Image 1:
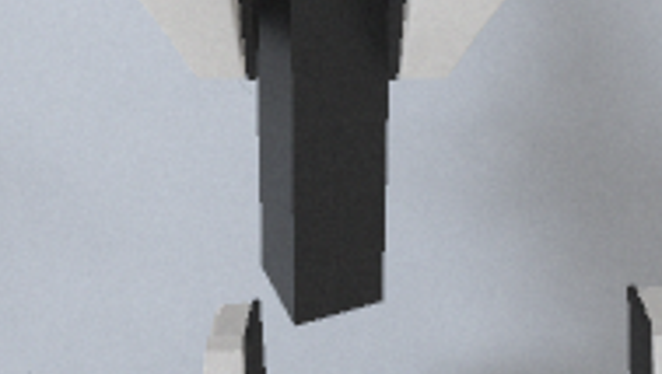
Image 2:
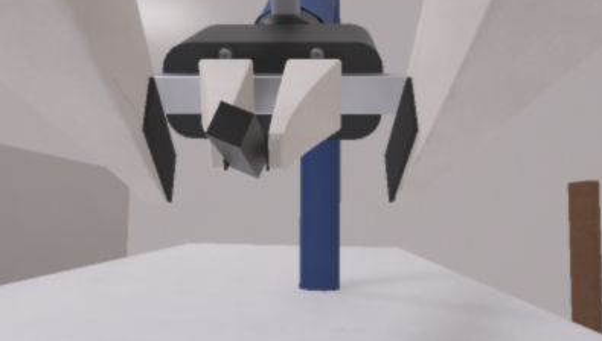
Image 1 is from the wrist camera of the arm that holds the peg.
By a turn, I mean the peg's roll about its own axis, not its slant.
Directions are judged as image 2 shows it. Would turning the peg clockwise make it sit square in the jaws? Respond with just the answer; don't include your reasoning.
No
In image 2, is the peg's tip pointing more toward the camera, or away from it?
Toward
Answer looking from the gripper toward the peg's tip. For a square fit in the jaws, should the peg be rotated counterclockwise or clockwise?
Clockwise
